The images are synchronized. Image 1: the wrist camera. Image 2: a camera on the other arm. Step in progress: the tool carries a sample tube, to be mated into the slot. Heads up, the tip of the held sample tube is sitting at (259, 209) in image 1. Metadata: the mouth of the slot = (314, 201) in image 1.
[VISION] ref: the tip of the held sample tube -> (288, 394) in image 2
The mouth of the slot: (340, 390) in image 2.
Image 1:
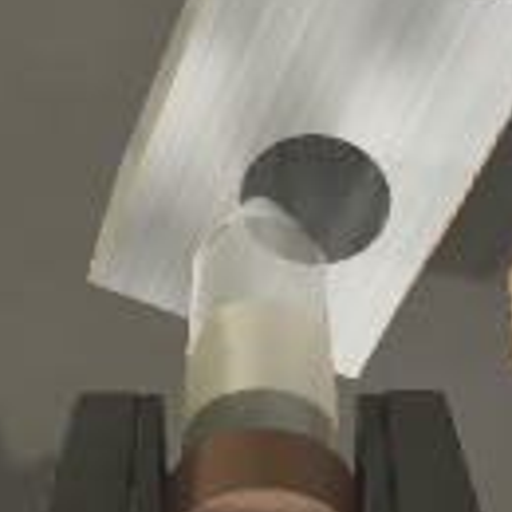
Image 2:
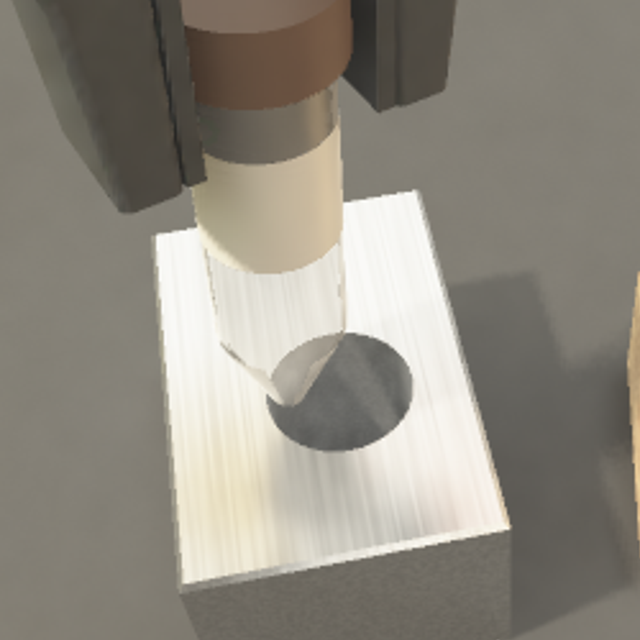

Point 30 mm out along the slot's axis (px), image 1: (301, 355)
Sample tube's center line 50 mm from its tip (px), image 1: (261, 506)
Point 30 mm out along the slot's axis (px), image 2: (310, 218)
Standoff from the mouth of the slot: 3.4 mm
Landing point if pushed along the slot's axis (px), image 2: (292, 410)
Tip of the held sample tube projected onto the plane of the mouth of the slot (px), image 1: (261, 194)
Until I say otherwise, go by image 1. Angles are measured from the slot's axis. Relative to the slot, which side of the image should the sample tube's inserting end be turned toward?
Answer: Right
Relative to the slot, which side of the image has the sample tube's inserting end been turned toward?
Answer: Left
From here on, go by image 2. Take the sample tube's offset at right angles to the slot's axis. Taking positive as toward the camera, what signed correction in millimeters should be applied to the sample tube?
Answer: -1.6 mm
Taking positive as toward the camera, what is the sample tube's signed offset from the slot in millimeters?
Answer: +1.6 mm
